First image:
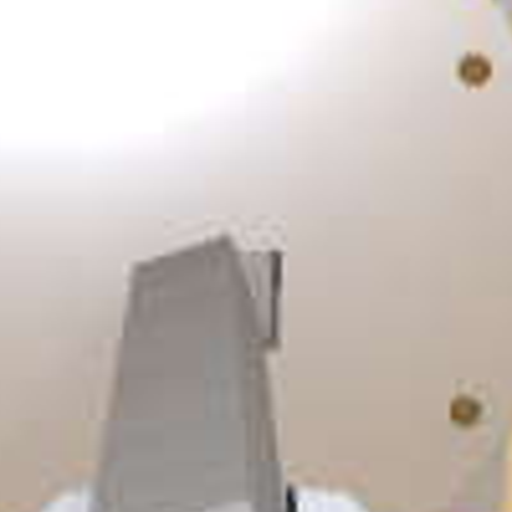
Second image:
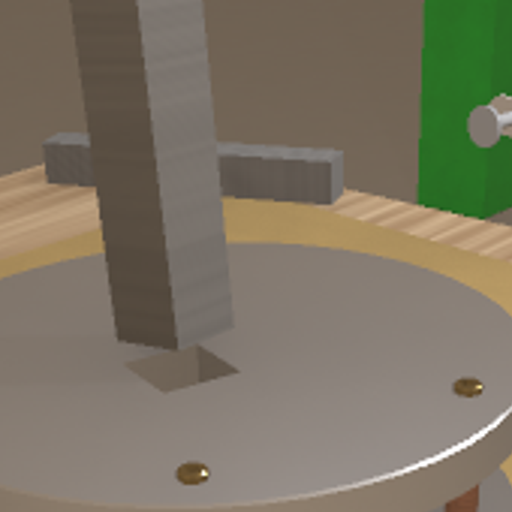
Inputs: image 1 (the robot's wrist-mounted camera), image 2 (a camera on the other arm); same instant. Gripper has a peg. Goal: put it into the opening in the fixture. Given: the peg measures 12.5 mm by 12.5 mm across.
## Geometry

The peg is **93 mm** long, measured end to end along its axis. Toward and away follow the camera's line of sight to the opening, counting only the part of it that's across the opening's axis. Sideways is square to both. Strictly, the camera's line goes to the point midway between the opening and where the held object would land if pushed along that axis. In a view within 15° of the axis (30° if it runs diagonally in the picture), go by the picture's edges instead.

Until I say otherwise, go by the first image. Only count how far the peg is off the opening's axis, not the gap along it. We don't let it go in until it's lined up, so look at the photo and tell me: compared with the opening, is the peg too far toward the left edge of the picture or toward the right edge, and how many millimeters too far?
Toward the left edge, 3 mm
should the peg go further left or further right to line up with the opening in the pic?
further right
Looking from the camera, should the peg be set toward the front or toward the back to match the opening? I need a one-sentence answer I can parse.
It should be set toward the back.
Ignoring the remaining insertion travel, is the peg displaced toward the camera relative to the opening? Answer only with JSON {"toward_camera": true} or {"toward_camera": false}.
{"toward_camera": true}
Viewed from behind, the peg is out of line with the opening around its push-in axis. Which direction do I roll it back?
Clockwise
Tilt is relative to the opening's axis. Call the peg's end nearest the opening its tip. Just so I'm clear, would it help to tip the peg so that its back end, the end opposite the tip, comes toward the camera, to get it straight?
No
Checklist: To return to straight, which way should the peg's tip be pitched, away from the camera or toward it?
The tip should be pitched 3° toward the camera.
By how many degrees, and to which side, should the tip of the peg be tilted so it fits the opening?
6° to the left
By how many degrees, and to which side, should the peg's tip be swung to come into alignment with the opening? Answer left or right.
6 degrees, left
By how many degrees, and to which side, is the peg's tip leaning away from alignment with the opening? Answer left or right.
6 degrees, right
